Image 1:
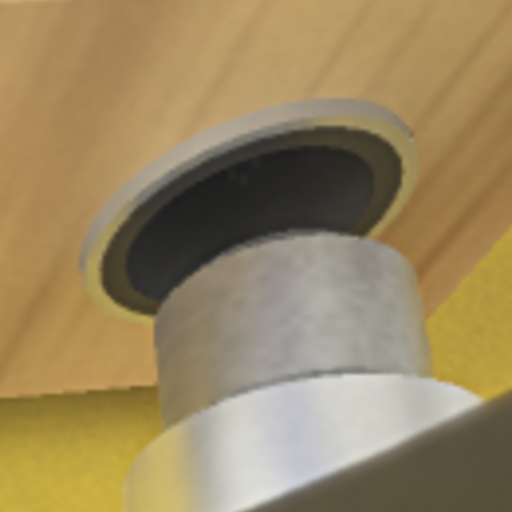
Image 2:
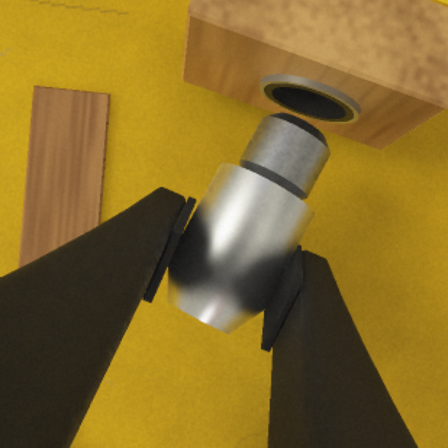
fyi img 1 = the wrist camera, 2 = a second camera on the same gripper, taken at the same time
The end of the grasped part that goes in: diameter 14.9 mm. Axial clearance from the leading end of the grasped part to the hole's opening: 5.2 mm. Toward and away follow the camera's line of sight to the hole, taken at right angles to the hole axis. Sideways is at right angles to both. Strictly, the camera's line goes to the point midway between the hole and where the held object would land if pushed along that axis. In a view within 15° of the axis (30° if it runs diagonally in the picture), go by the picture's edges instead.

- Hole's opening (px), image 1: (246, 228)
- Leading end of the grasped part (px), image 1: (277, 283)
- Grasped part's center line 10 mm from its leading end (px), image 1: (296, 416)
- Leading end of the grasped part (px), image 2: (301, 127)
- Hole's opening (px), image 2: (308, 103)
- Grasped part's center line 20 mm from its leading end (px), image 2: (252, 217)
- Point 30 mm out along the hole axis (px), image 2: (263, 249)
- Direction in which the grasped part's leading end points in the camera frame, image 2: [0.46, -0.88, 0.11]
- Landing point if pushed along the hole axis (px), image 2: (309, 102)
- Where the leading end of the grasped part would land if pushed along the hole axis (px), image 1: (251, 219)
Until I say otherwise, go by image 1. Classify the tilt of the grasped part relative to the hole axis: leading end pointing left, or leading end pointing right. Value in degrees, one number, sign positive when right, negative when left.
9
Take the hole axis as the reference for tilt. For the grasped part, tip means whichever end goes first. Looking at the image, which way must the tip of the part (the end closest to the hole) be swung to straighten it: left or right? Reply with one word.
left
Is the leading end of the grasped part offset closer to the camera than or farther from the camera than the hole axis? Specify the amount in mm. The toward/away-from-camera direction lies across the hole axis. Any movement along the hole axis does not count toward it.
0.8 mm closer
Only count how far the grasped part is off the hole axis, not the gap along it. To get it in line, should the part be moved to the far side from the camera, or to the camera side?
To the far side from the camera, 0.8 mm.
